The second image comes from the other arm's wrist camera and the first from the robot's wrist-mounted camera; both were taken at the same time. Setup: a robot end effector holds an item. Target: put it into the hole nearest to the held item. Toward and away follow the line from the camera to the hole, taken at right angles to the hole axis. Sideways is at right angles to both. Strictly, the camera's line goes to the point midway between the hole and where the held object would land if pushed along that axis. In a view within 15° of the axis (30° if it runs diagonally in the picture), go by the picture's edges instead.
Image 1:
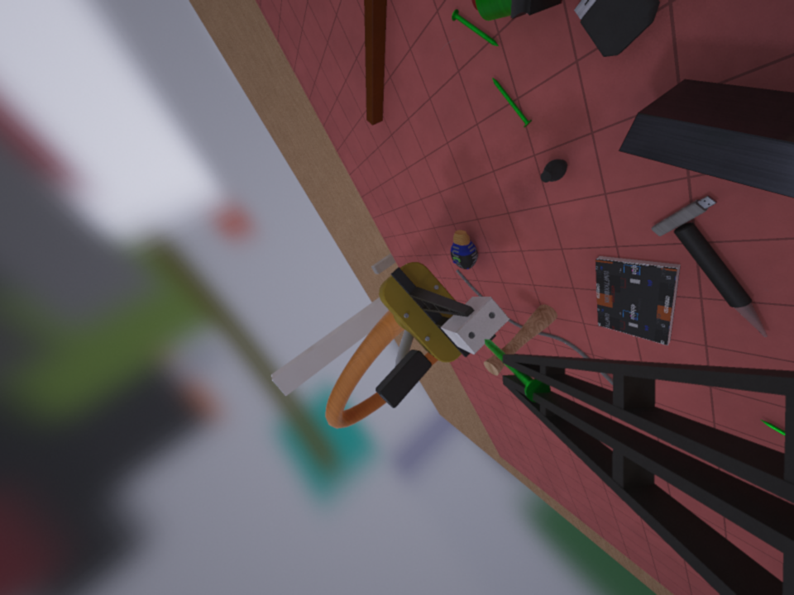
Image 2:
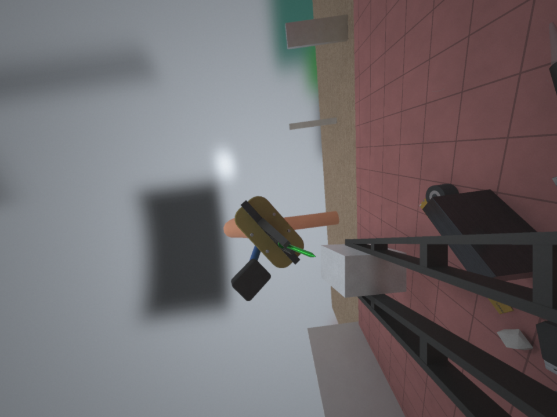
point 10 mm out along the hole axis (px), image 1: (478, 337)
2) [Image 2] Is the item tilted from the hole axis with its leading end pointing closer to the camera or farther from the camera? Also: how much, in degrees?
10° farther
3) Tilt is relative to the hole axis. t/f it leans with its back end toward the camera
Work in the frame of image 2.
true
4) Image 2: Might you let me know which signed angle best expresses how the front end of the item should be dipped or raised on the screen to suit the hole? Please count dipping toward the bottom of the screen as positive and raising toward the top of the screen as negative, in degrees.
+7°
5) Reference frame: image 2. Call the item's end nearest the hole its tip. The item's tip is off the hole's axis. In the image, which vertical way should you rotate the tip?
Down
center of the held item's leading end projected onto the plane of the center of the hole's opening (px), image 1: (468, 333)
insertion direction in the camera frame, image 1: [-0.16, -0.01, 0.99]
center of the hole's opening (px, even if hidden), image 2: (330, 261)
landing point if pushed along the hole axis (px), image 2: (329, 265)
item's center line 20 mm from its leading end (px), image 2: (301, 251)
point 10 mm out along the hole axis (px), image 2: (324, 257)
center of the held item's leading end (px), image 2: (315, 256)
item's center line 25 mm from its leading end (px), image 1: (501, 355)
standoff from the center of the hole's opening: 2.25 cm
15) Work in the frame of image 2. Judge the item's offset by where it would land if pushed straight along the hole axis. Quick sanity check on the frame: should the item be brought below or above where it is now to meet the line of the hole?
Above
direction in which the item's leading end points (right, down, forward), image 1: [0.00, -0.15, 0.99]
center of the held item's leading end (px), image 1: (484, 339)
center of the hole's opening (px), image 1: (471, 335)
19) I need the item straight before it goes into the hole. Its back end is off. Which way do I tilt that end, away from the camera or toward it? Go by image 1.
Away from the camera.
